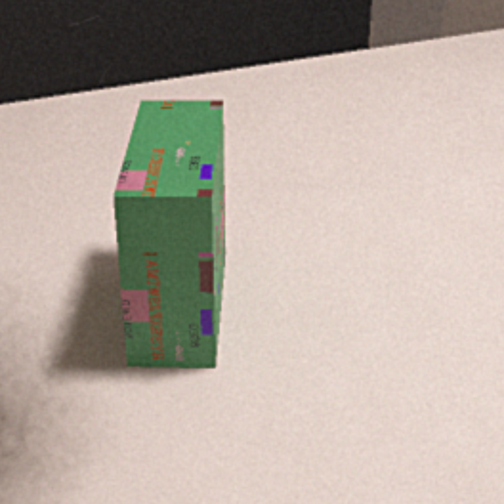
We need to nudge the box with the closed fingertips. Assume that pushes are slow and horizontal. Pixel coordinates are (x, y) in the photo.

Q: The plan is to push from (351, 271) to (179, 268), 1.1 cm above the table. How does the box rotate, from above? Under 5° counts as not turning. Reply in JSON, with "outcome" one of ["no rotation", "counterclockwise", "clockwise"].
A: {"outcome": "counterclockwise"}
